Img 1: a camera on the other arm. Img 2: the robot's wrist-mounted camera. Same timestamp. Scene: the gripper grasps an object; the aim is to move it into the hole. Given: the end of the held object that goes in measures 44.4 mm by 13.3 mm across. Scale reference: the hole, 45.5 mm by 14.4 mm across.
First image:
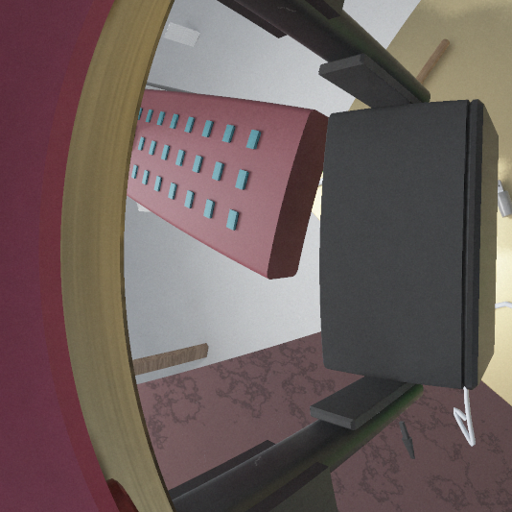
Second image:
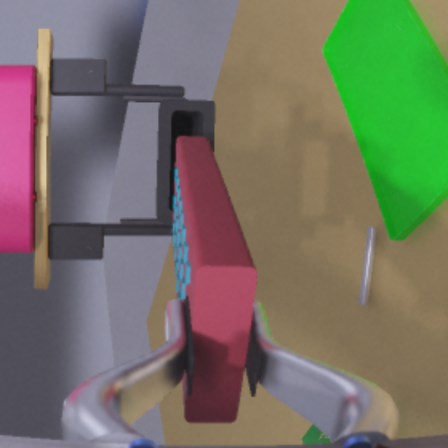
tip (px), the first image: (300, 197)
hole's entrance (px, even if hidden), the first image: (348, 241)
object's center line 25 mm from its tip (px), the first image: (242, 177)
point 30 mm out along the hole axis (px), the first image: (260, 238)
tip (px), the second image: (190, 188)
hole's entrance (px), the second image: (186, 161)
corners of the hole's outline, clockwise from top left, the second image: (171, 110), (203, 111), (200, 212), (168, 211)
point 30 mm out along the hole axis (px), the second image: (191, 161)
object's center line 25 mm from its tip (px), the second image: (194, 208)
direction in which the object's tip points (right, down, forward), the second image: [0.04, -0.37, 0.93]
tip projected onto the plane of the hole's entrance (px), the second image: (187, 186)
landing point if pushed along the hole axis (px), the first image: (351, 195)
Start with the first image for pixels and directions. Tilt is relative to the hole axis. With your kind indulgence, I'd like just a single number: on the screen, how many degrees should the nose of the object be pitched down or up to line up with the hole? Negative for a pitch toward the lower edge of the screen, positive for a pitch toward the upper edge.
+16°
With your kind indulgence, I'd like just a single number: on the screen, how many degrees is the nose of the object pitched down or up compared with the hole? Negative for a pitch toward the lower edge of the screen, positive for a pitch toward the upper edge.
-16°
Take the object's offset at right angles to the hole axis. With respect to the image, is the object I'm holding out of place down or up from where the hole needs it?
up
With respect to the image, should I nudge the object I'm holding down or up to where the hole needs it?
down
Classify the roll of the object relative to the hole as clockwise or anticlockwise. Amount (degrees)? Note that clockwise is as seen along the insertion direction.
0°
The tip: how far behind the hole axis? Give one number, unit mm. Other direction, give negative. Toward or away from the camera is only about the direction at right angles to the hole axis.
1.5
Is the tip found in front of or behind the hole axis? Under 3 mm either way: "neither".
neither
